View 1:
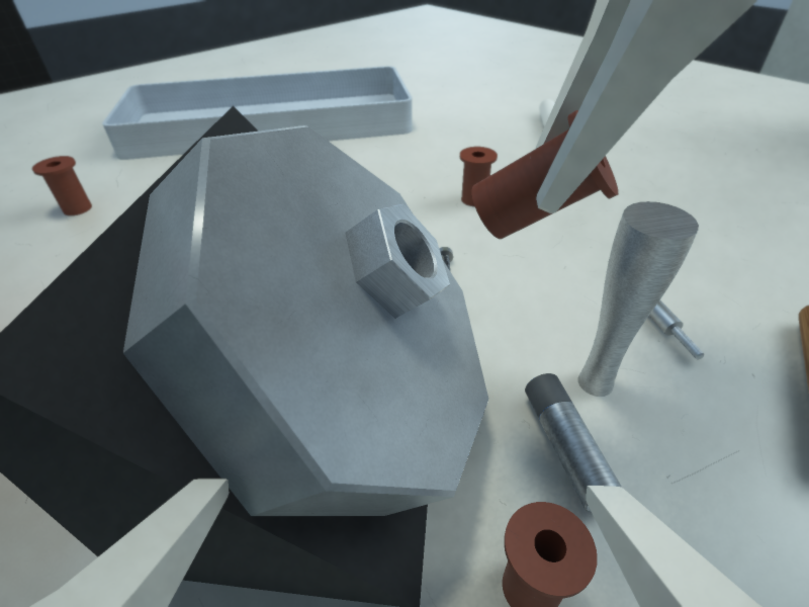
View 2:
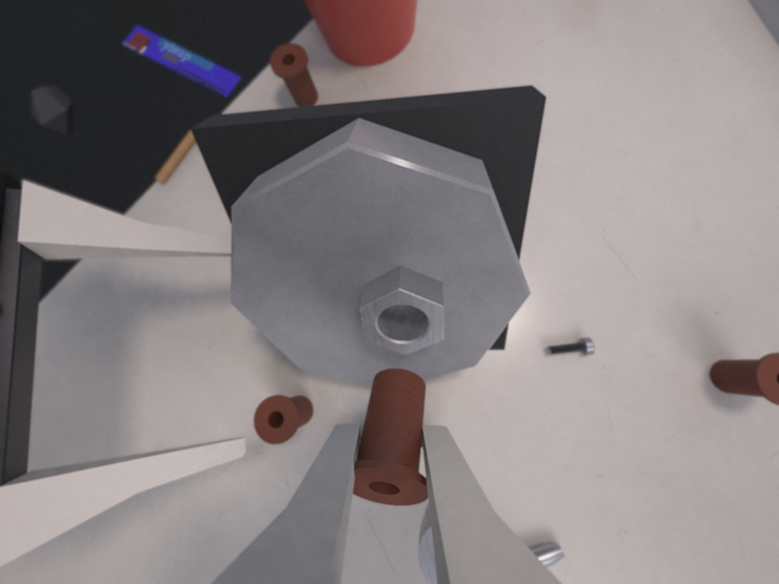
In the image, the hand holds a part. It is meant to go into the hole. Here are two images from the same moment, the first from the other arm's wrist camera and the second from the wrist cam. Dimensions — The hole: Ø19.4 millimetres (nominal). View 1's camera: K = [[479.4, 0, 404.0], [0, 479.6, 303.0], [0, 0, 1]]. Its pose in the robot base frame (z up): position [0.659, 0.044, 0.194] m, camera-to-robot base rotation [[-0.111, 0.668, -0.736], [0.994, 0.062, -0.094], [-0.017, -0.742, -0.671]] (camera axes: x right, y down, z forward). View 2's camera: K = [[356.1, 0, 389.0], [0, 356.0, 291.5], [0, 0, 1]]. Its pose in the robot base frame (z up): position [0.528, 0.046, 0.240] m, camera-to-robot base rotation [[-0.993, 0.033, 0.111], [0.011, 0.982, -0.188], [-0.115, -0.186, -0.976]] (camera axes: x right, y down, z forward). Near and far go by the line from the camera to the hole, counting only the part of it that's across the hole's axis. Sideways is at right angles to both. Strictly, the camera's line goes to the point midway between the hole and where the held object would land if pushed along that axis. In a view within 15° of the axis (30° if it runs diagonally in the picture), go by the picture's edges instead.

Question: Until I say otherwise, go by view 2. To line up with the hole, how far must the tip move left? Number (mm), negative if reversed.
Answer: -0.1
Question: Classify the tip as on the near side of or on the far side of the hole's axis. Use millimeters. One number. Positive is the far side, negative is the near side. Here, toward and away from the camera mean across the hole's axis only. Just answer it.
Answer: 1.9
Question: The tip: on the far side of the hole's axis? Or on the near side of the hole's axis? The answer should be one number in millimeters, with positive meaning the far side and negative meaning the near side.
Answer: 1.9
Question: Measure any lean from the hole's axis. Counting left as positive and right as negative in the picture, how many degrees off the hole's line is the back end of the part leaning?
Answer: 5°
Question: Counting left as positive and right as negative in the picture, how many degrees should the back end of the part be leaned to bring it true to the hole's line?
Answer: -5°
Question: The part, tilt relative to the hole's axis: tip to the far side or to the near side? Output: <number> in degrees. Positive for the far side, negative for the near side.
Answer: -1
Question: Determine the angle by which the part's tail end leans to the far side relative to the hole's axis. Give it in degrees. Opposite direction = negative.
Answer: 1
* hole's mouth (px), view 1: (416,248)
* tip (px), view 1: (489,211)
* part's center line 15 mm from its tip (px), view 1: (536,185)
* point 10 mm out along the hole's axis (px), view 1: (442,232)
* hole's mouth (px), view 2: (402,325)
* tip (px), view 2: (399,384)
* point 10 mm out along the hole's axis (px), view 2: (401,345)
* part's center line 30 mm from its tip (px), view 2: (385,481)
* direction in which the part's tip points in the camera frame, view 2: [0.15, -0.65, 0.74]
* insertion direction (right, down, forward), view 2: [0.06, -0.64, 0.76]
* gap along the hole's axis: 25.2 mm
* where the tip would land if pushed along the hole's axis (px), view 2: (402,328)
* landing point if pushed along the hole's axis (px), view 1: (420,253)
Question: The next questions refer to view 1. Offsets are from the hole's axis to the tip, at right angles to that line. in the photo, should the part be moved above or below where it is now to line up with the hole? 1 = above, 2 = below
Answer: 1
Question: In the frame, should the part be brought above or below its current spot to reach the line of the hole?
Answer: Above
